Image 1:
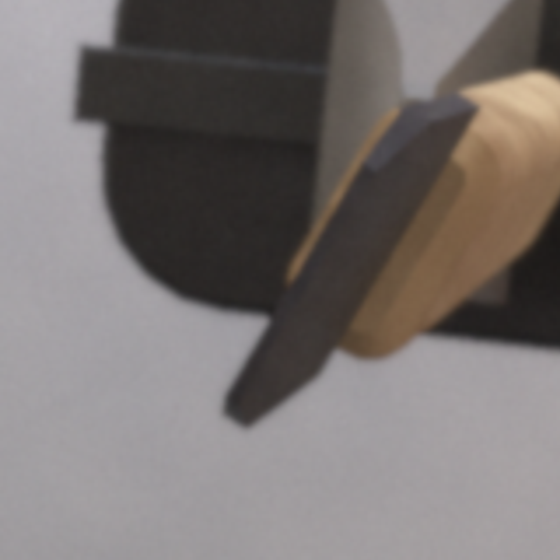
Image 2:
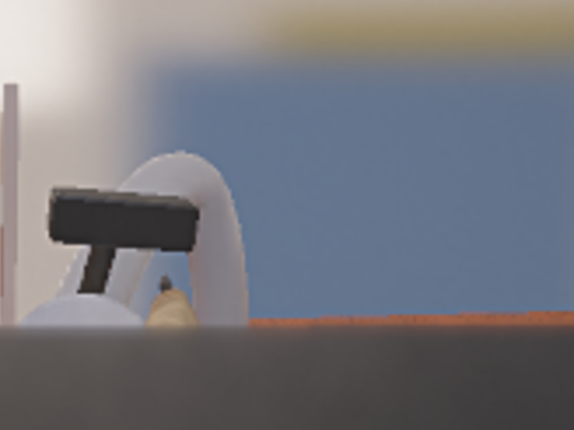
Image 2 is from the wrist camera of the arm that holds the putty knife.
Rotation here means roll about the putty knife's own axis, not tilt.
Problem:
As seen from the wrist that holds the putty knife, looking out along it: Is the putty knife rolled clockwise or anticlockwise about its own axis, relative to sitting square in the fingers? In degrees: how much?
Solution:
Anticlockwise, 25°

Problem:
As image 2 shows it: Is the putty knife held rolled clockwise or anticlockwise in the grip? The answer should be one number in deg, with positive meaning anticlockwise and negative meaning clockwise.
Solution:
25

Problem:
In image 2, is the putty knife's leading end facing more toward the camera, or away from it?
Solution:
Away
